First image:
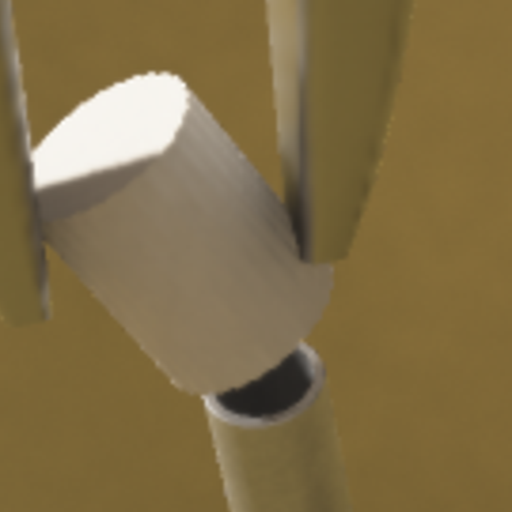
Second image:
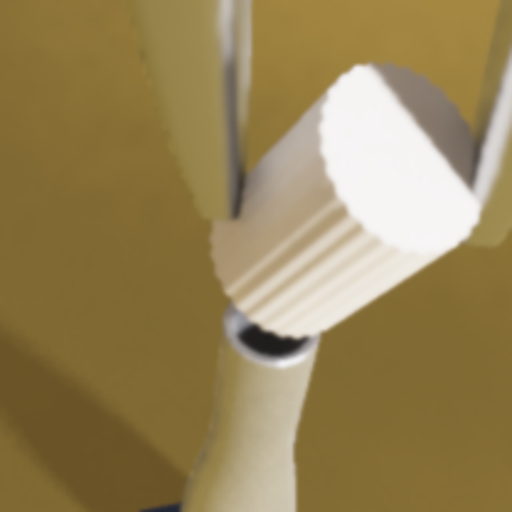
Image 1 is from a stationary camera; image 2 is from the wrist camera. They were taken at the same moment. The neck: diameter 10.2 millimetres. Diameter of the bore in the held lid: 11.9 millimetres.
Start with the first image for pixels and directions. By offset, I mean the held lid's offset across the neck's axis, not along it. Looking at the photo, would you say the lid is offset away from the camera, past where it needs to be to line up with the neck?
No

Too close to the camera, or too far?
Too close.

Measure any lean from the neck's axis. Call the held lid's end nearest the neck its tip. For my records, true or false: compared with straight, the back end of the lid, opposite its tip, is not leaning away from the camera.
False

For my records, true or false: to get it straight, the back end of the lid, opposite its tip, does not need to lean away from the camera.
True

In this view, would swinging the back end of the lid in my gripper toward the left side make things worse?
Yes

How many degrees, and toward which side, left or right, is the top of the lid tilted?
23.5 degrees, left
